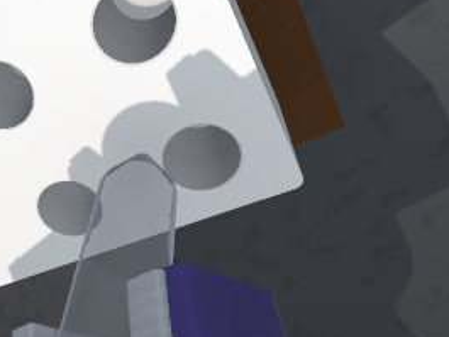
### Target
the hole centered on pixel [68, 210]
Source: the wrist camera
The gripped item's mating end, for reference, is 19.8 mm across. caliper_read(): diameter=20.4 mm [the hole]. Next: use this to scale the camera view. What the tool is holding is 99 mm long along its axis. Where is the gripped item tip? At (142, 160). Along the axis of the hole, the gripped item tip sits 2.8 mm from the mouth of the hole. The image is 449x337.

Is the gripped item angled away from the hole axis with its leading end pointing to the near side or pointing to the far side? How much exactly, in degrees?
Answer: 2 degrees to the near side
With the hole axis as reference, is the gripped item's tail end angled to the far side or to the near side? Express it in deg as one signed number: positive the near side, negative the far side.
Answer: -2
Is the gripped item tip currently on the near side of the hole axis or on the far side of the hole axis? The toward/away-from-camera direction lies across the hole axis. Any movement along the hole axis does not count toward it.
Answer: Near side
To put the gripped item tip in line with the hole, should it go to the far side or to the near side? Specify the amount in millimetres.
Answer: 23.8 mm to the far side
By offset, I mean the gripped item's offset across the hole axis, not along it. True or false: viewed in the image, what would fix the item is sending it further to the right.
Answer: False
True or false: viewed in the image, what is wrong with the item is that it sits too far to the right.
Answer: True
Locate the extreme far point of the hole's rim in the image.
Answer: (63, 236)
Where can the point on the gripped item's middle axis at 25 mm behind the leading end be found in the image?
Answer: (133, 210)
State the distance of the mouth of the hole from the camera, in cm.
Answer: 17.8 cm
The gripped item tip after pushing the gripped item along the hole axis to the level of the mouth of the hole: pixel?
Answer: (143, 156)
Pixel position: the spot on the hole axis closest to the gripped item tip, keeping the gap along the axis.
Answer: (67, 215)
